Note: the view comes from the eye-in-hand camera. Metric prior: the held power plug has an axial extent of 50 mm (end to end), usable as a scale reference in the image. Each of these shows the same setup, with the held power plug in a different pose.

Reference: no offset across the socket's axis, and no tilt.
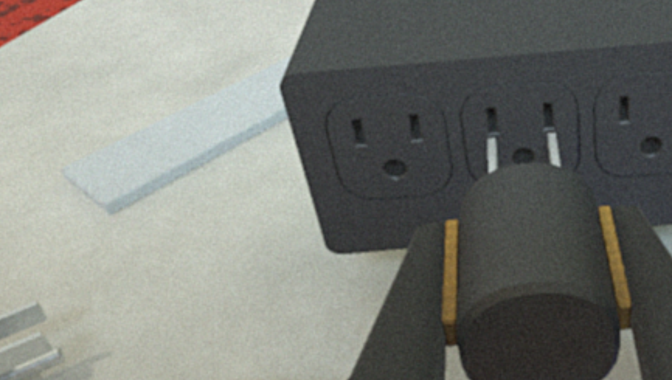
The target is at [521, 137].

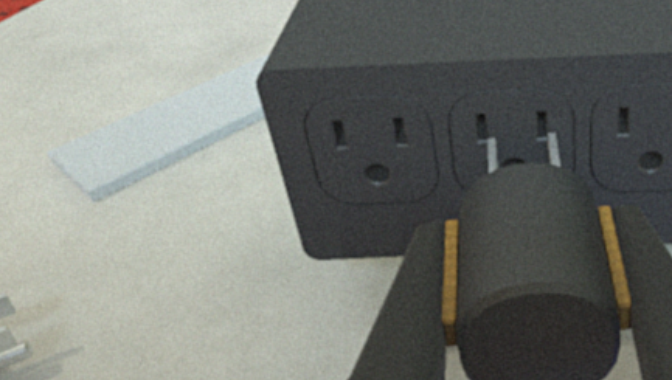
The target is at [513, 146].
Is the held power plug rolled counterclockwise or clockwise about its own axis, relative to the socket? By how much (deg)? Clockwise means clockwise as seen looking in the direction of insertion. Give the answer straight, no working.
counterclockwise, 1°
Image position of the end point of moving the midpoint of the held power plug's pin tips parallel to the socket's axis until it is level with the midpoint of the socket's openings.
[524, 163]

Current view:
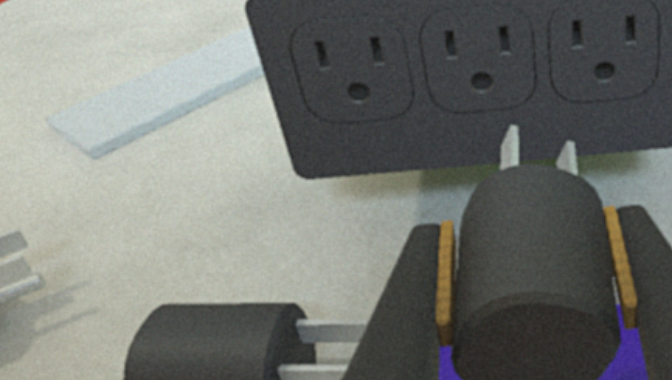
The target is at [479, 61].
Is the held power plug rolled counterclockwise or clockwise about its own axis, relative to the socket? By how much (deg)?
clockwise, 24°
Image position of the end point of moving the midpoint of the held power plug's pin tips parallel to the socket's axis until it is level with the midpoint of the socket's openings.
[522, 93]

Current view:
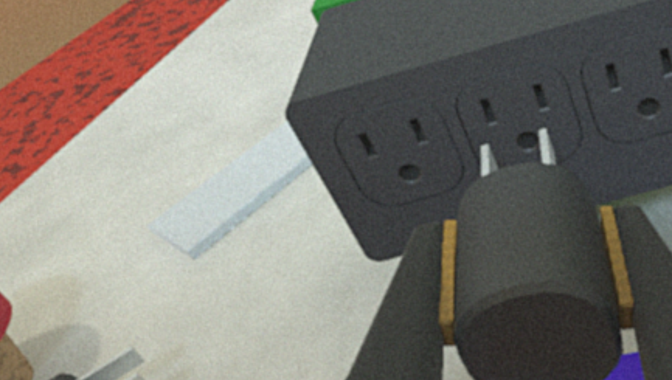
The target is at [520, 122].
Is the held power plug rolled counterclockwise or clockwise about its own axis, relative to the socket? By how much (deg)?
0°
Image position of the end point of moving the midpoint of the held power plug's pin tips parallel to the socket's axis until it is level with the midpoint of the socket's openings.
[520, 122]

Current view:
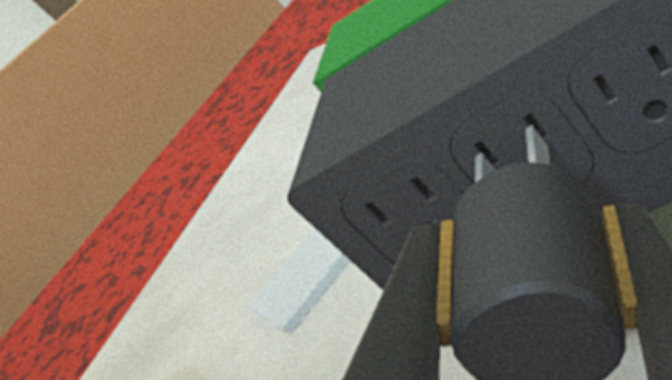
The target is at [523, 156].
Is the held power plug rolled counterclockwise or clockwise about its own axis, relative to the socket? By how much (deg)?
0°
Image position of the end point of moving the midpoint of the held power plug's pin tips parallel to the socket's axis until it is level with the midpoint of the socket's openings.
[523, 156]

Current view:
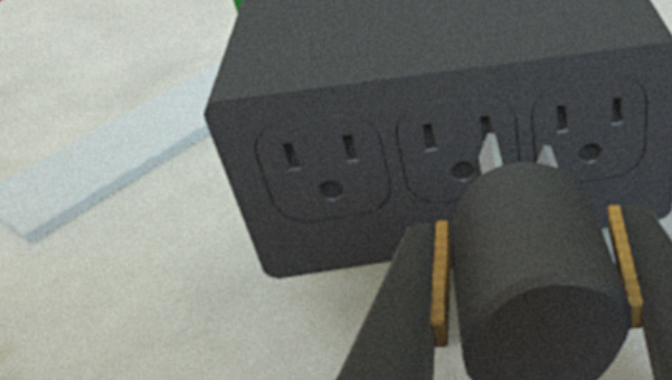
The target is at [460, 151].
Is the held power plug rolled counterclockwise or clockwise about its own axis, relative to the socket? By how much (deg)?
clockwise, 24°
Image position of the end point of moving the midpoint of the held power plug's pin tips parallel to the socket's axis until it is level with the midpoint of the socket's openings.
[501, 145]

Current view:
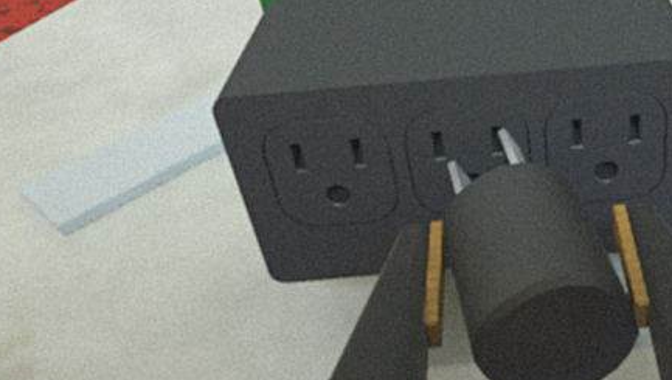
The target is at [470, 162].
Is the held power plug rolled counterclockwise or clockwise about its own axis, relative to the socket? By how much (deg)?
counterclockwise, 26°
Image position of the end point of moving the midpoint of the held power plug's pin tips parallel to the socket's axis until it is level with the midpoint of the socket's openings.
[495, 162]

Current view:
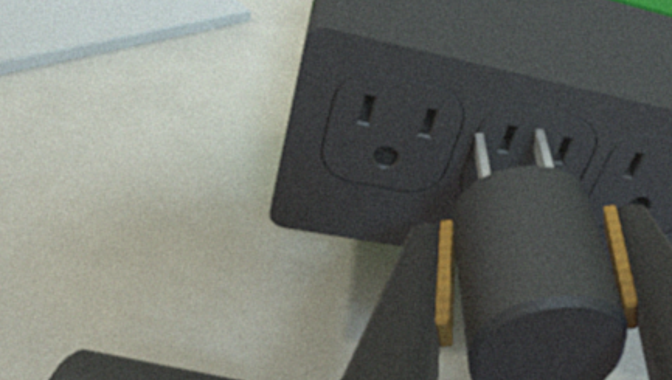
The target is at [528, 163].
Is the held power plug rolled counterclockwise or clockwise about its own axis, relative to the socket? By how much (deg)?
counterclockwise, 17°
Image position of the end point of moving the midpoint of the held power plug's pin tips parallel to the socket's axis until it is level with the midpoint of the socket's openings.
[507, 157]
